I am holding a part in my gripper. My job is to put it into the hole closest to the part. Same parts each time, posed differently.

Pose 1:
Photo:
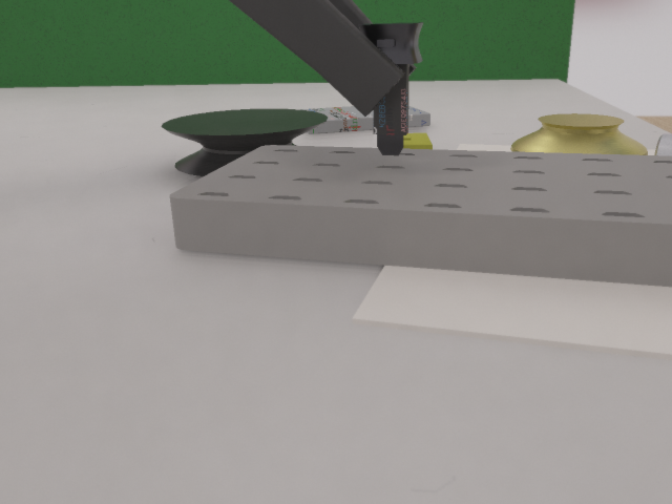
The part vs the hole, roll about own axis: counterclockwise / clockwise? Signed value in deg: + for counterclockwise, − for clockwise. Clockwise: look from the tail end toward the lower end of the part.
0
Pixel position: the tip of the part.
[390, 155]

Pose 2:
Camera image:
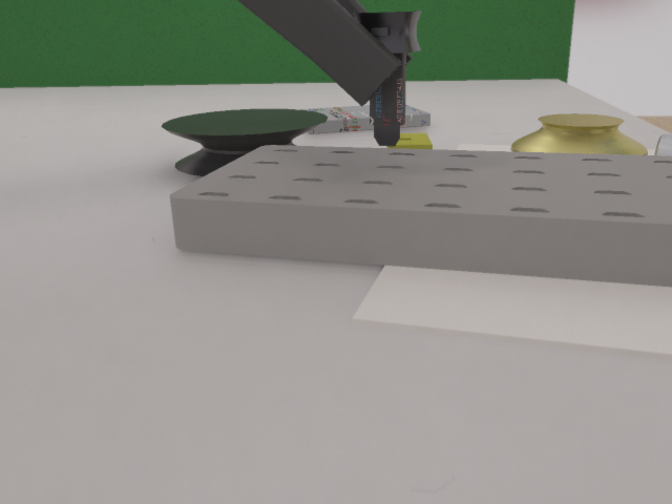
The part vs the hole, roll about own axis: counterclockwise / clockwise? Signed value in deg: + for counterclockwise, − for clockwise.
-5
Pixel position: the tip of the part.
[387, 145]

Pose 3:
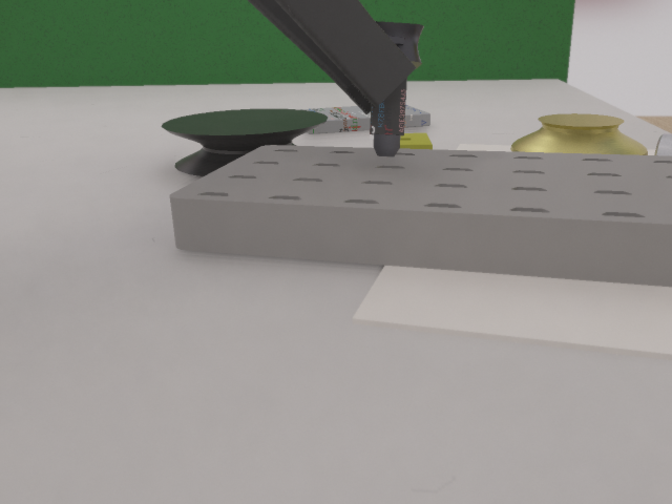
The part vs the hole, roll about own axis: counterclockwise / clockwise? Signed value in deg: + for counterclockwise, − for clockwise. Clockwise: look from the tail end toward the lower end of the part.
20
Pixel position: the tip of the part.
[385, 156]

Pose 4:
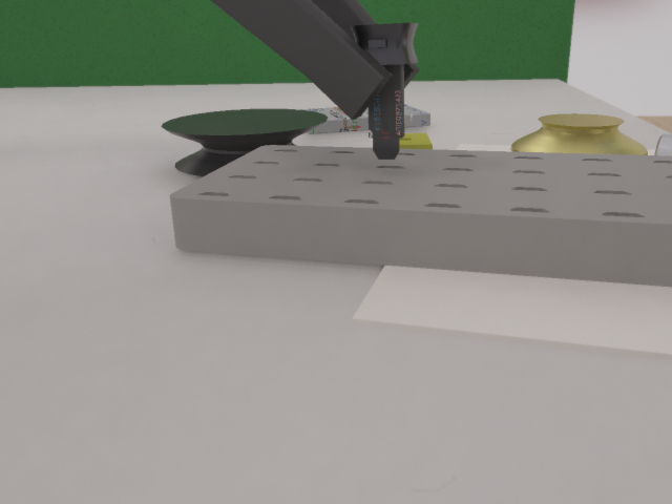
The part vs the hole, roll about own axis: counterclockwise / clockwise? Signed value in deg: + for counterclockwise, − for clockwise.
-4
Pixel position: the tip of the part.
[387, 159]

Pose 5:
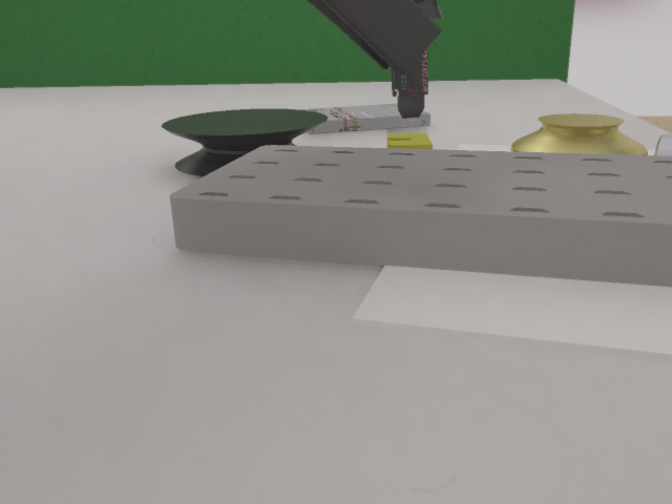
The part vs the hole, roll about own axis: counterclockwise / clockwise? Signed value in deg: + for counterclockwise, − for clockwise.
24
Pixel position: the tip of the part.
[410, 117]

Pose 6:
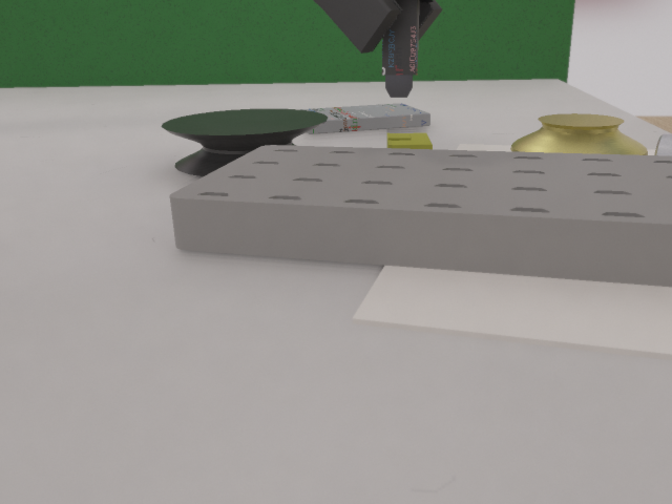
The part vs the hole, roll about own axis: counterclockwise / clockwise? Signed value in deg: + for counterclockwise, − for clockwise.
-1
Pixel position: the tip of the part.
[399, 97]

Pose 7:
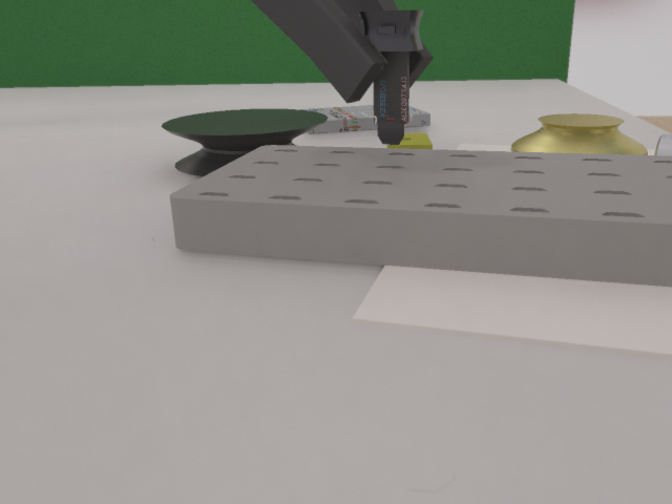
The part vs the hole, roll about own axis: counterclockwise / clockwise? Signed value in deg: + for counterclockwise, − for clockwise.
0
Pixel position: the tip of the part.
[391, 144]

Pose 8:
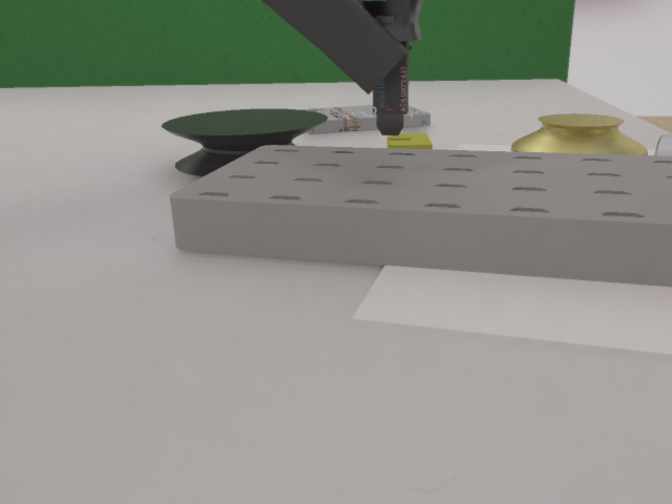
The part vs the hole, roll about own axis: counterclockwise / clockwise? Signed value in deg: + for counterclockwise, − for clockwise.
0
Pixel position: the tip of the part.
[390, 135]
